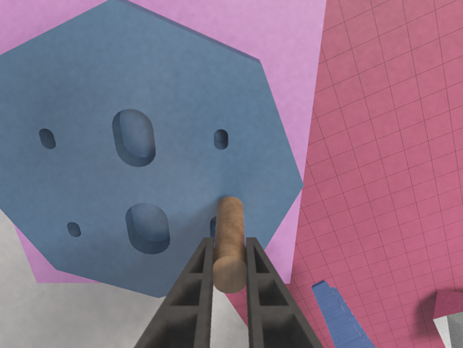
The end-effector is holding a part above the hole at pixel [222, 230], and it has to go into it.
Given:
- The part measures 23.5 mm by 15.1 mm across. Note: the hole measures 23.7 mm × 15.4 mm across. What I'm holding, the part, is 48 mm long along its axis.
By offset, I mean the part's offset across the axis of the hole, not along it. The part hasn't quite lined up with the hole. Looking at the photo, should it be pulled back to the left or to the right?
It should be pulled back to the left.
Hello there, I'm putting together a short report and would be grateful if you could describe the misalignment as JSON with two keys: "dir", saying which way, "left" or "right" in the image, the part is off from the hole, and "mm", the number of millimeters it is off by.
{"dir": "right", "mm": 4.5}
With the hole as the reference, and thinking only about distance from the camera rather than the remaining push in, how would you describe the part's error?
Closer to the camera than the target
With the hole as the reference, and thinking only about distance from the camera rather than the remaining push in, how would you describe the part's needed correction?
Further from the camera
